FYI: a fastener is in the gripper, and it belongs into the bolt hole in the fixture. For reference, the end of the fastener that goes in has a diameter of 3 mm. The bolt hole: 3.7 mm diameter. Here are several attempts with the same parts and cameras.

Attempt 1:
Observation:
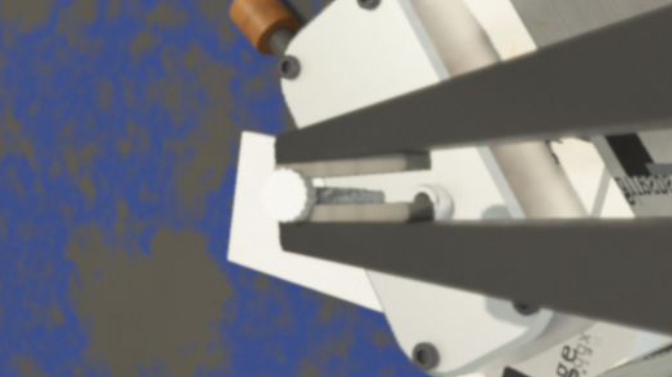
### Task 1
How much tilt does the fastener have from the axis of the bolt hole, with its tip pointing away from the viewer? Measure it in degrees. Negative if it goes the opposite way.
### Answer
10.4
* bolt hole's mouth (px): [422, 202]
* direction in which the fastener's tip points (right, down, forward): [0.65, 0.03, 0.76]

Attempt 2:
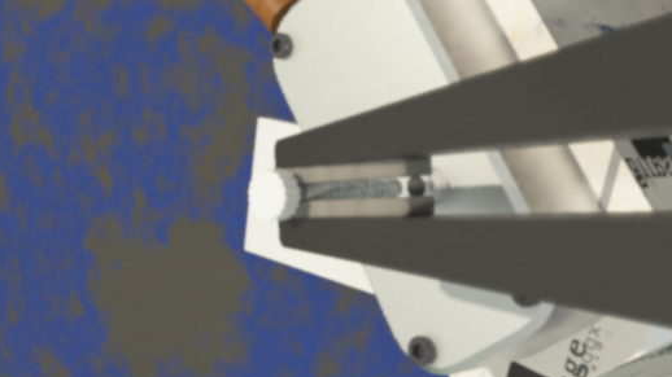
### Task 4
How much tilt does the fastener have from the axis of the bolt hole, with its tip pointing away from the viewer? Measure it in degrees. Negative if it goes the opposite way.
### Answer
0.0
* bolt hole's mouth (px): [416, 187]
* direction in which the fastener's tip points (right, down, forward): [0.80, -0.03, 0.60]

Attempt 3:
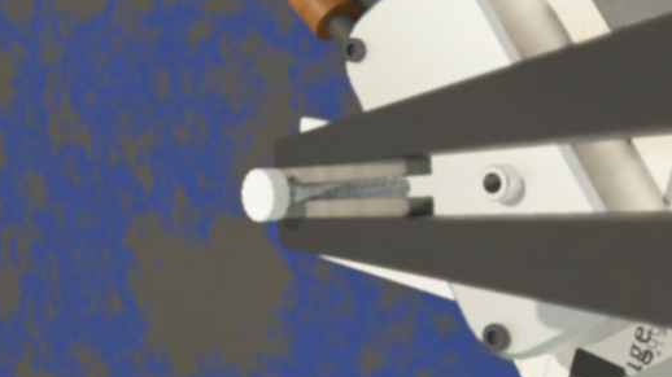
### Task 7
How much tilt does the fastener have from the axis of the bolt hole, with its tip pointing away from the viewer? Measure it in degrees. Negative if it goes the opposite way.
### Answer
-7.5
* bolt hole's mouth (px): [492, 183]
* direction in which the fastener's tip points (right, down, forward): [0.87, -0.03, 0.49]

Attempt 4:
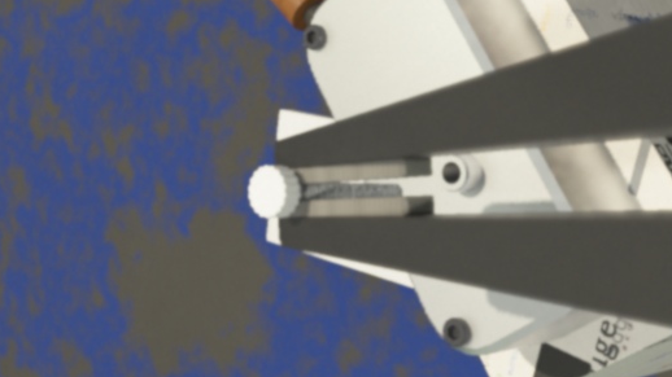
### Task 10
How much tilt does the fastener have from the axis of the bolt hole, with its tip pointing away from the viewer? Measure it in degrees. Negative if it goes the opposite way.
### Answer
0.4
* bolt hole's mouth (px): [451, 173]
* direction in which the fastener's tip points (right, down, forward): [0.80, 0.02, 0.60]

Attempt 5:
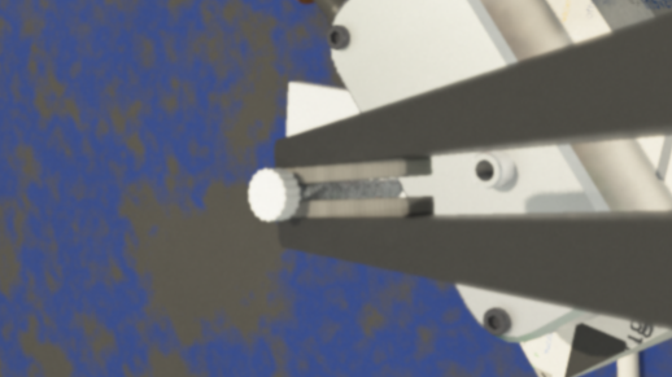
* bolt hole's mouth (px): [484, 170]
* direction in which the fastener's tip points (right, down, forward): [0.80, -0.03, 0.60]

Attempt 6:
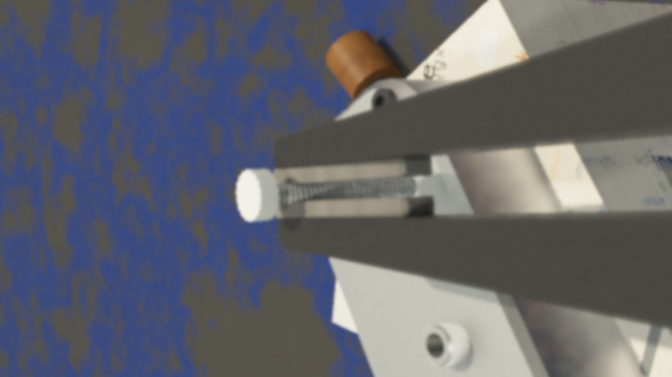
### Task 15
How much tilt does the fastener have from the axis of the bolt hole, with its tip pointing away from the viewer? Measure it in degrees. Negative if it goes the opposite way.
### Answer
-7.4
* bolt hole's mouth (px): [435, 345]
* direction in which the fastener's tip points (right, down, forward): [0.93, -0.05, 0.36]

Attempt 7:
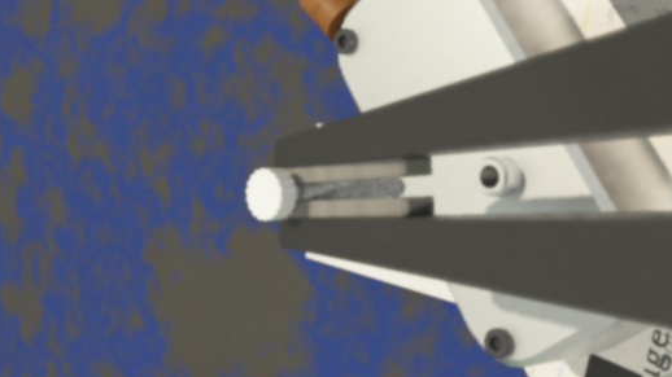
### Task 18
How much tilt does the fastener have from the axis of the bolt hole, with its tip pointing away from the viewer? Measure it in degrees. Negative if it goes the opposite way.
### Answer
0.0
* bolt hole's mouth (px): [489, 176]
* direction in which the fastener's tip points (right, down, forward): [0.83, -0.03, 0.56]

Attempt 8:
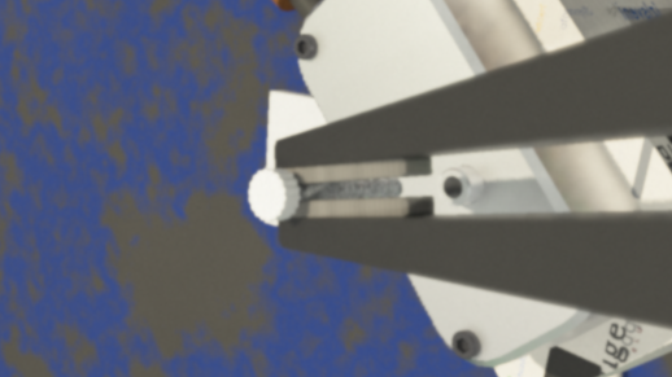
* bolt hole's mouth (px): [452, 187]
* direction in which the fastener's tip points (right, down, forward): [0.80, -0.03, 0.60]
